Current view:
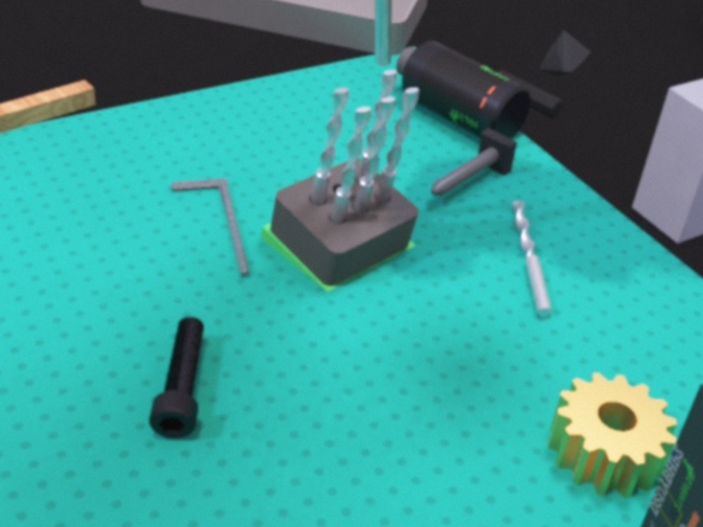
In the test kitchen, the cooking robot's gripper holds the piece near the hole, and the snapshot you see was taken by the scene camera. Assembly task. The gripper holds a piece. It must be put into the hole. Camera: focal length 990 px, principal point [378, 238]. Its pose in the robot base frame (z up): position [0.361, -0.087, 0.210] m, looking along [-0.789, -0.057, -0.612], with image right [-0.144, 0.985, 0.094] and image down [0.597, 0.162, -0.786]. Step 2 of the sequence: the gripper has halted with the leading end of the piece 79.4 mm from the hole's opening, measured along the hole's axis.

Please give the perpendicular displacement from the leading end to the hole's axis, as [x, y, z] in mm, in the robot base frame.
[-0.7, -5.3, 0.7]
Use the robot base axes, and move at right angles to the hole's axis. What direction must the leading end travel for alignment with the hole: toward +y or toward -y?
-y
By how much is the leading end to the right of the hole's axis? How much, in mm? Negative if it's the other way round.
+5.3
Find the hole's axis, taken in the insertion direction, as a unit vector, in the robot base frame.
[-0.10, -0.12, -0.99]
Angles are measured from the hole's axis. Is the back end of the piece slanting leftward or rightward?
It slants leftward.
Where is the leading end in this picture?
[383, 62]
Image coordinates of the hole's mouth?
[341, 188]
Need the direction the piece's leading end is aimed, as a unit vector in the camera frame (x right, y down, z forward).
[0.00, 0.73, 0.69]
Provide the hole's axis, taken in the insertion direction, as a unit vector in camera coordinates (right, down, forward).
[-0.20, 0.70, 0.69]
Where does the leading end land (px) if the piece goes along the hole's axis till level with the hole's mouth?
[351, 192]
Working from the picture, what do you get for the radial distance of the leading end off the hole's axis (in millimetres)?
5.4 mm
